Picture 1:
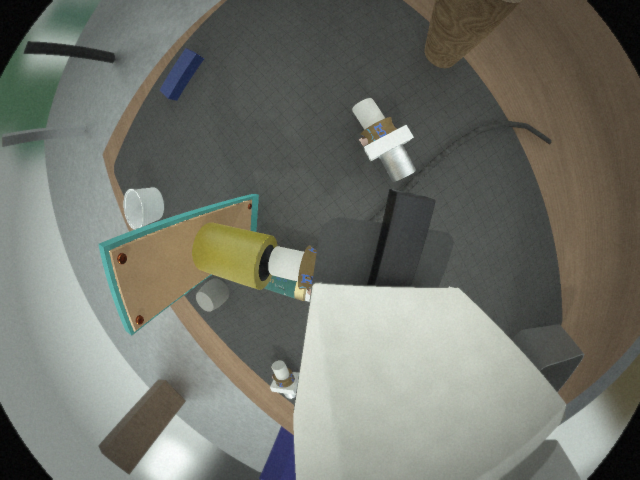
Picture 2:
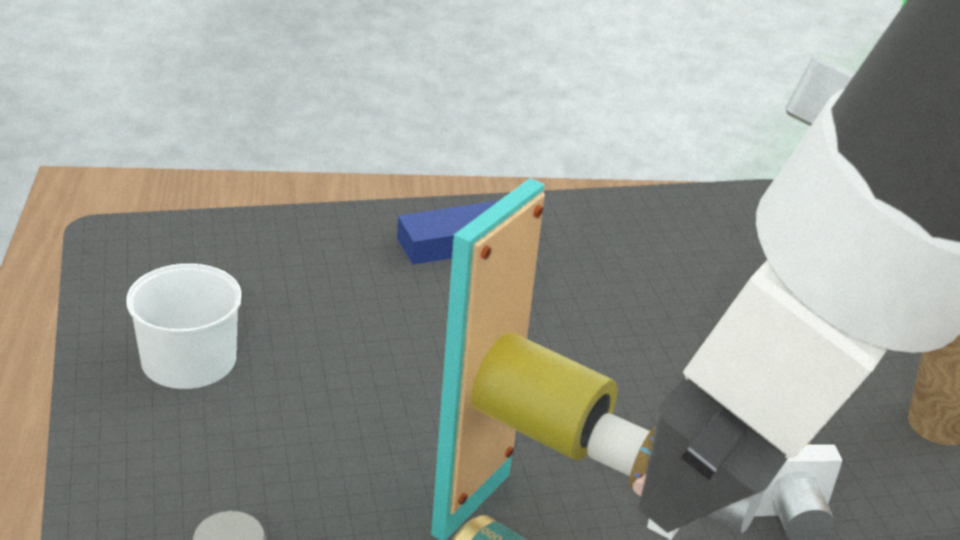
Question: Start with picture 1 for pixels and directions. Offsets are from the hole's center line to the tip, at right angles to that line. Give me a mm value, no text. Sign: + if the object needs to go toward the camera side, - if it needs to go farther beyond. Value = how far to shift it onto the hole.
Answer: 5.4
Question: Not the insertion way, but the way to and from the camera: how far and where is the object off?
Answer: 5.4 mm too far from the camera
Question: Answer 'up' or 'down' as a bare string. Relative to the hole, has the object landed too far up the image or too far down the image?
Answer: up
